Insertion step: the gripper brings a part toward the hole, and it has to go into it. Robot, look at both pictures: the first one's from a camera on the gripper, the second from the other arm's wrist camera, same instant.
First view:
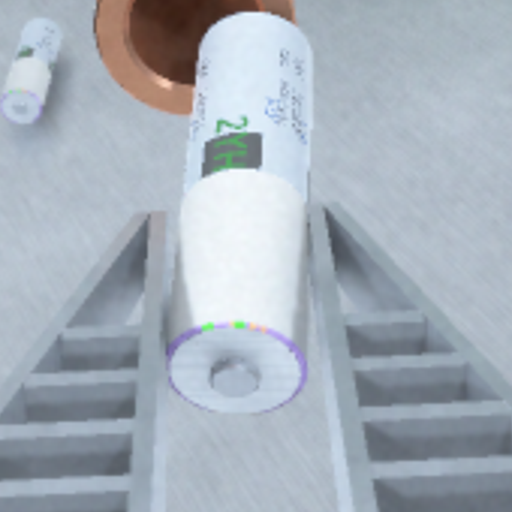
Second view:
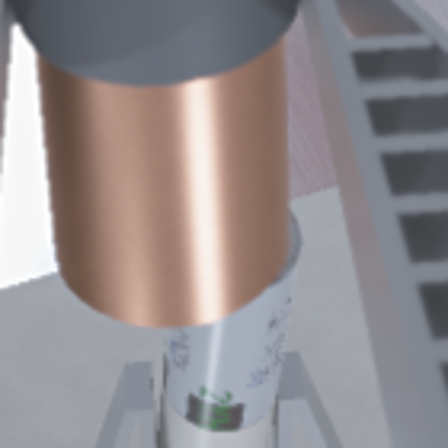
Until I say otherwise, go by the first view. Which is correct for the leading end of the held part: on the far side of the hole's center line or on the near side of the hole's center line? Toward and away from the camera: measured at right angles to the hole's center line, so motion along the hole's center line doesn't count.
Far side

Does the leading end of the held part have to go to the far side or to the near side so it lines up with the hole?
Near side

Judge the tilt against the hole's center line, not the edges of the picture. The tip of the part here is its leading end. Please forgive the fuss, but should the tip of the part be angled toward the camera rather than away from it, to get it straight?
No

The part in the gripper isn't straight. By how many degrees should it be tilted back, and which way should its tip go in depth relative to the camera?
12.2°, tip away from the camera

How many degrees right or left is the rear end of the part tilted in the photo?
4.9° left.

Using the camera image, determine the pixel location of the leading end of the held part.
(255, 55)

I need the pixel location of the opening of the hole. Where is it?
(195, 28)

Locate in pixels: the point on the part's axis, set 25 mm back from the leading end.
(246, 193)

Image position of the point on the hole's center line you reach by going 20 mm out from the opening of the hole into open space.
(195, 102)

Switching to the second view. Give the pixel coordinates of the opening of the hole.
(171, 236)

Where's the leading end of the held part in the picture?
(238, 233)

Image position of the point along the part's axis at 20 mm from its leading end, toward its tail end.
(225, 334)

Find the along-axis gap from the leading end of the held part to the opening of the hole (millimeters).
3 mm

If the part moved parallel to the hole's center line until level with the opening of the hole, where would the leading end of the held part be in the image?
(237, 213)

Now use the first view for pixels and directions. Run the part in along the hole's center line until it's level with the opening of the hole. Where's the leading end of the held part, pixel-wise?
(254, 45)
